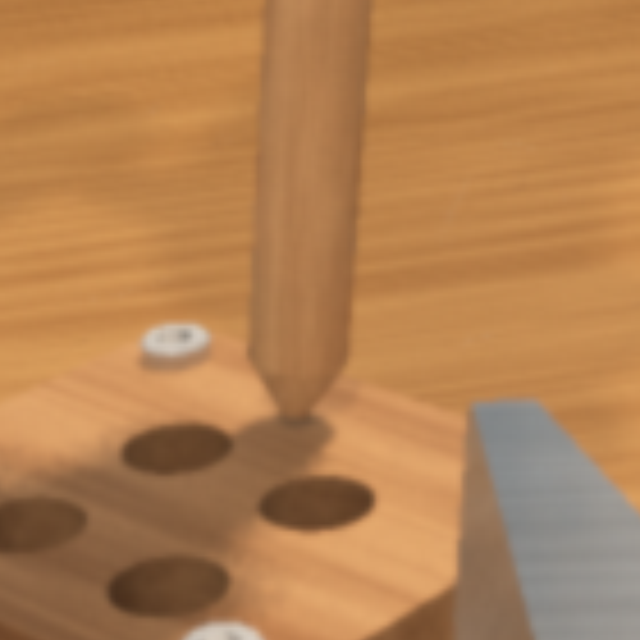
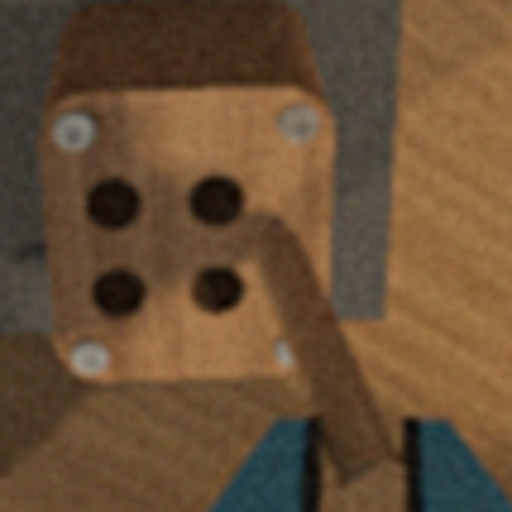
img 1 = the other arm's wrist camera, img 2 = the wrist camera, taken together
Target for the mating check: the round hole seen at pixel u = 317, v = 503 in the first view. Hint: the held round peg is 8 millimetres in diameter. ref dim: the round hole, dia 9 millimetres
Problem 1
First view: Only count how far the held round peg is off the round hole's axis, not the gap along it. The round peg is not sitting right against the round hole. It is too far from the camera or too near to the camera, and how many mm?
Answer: Too far from the camera, by 13.2 mm.
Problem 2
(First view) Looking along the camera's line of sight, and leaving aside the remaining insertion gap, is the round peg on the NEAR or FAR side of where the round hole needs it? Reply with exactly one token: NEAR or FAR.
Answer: FAR
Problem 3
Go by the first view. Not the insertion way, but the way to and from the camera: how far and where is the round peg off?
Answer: 13.2 mm too far from the camera
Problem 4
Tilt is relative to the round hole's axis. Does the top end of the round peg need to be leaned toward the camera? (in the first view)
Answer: Yes
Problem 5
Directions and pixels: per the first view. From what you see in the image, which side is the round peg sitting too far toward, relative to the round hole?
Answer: The left
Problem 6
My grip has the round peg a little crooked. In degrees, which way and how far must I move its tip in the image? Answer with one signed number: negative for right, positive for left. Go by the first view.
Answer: -7.7°
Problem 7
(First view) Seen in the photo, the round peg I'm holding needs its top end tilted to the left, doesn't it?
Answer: Yes
